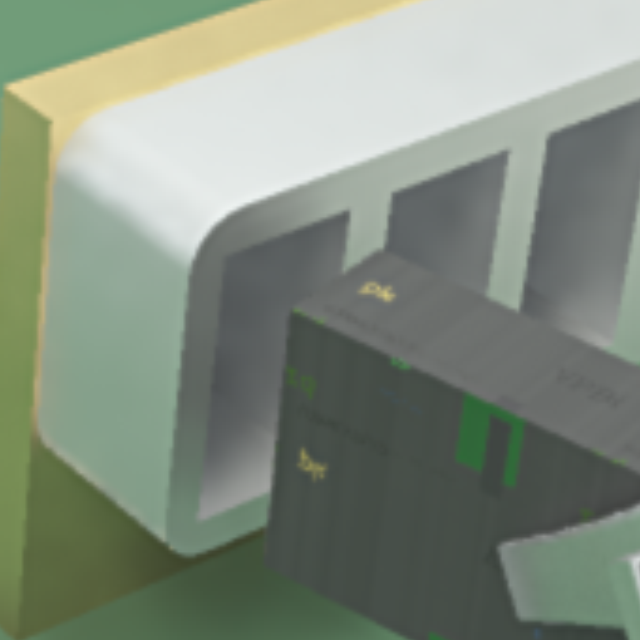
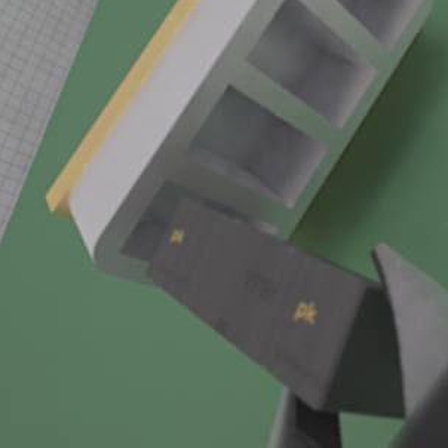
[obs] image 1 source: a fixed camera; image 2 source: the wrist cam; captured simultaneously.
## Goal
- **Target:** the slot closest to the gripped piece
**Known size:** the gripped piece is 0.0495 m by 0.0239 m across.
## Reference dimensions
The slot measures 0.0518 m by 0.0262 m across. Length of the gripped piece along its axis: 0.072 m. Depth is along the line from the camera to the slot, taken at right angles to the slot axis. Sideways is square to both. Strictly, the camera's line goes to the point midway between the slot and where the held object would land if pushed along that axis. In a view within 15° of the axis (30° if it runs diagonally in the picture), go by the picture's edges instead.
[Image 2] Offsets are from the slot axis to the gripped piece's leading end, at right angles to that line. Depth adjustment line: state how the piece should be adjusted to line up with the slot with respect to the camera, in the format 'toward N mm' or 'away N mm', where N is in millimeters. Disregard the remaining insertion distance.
toward 1.3 mm
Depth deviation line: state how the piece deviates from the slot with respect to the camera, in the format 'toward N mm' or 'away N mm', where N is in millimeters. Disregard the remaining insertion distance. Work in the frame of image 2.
away 1.3 mm
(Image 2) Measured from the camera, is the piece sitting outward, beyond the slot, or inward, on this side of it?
Outward
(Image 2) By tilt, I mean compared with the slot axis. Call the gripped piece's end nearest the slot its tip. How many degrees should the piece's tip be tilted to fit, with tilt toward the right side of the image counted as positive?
12°
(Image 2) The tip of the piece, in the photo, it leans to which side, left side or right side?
left
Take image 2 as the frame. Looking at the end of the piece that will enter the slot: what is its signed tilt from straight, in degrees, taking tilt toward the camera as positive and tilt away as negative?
-6°
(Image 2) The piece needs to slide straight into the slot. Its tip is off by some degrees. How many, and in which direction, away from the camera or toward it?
6 degrees, away from the camera.
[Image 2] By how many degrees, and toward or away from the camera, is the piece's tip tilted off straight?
6 degrees, away from the camera.
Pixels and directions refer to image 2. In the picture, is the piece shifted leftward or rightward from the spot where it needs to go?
It's shifted rightward.
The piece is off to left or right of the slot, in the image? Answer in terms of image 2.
Right
